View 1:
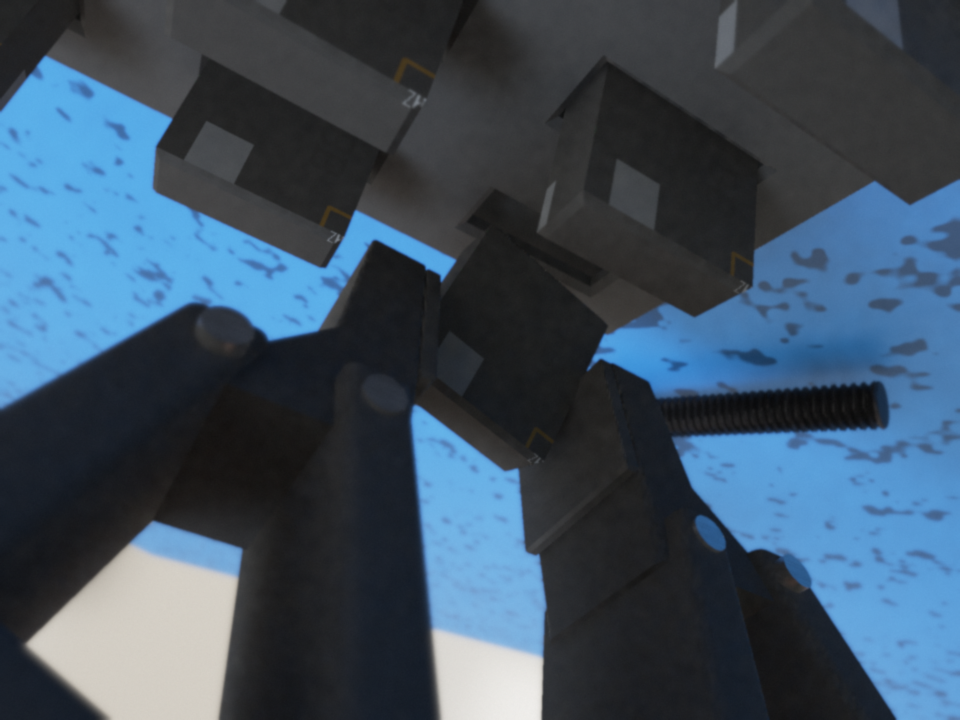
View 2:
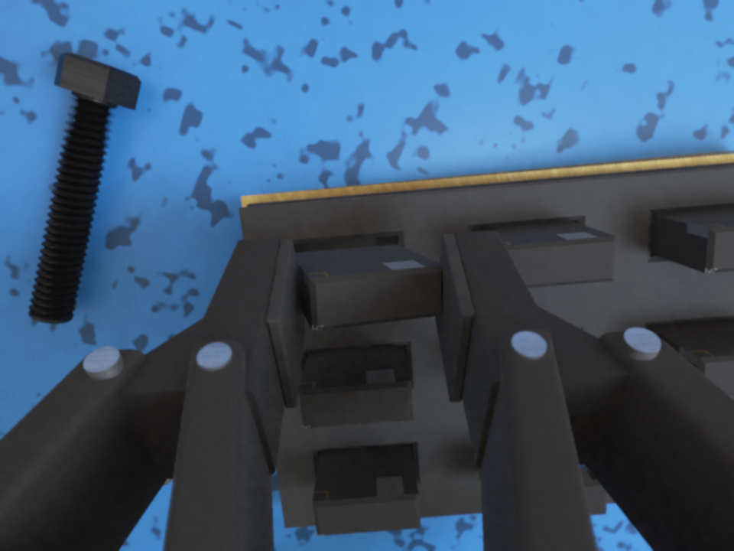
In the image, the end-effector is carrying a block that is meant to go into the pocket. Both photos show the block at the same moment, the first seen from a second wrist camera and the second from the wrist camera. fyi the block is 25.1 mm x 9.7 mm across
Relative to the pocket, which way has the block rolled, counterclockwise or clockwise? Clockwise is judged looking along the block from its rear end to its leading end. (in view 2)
Clockwise
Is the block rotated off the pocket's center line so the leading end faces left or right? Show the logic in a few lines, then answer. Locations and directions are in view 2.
Leading end at [345, 268]
20 mm back along its center line: [368, 287]
If it were straight, that would be at [342, 291]
The difference has a component of 26.1 px right
At about 5.12 px/mm, that's 26.1 / 5.12 = 5.1 mm
Its rear end leans asin(5.1 / 20) = 15° that way, so its leading end points left
Answer: Left
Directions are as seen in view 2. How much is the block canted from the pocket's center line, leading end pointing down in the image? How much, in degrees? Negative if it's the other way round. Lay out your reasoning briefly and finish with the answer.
Leading end at [345, 268]
20 mm back along its center line: [368, 287]
If it were straight, that would be at [342, 291]
The difference has a component of 3.1 px up in the image
At about 4.95 px/mm, that's 3.1 / 4.95 = 0.6 mm
Its rear end leans asin(0.6 / 20) = 2° that way, so its leading end points down in the image
Answer: +2
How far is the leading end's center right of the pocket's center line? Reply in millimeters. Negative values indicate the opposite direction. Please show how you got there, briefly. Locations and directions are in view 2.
Leading end at [345, 268], pocket at [347, 261]
Gap along the axis ≈ 7.6 mm
Pushed straight in, it lands at [346, 261]
Its miss has a component of 0.4 px left
Scale that way ≈ 4.04 px/mm
Offset = 0.4 / 4.04 = 0.1 mm
Answer: -0.1
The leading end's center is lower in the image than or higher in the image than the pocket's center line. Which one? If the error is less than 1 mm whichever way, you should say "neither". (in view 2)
neither
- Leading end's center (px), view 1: [537, 283]
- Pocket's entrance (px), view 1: [545, 246]
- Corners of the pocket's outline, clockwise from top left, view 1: [493, 194], [626, 266], [589, 292], [464, 227]
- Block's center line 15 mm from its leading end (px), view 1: [498, 350]
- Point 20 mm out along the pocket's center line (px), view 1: [522, 347]
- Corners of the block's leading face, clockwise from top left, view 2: [294, 256], [392, 248], [393, 280], [296, 289]
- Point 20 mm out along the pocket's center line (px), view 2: [344, 282]
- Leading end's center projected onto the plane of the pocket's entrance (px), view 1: [545, 247]
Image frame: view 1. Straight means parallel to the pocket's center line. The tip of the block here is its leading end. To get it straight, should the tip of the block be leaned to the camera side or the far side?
Lean it 6° to the camera side.
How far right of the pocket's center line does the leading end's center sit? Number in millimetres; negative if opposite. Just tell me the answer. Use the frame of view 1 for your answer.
+0.1
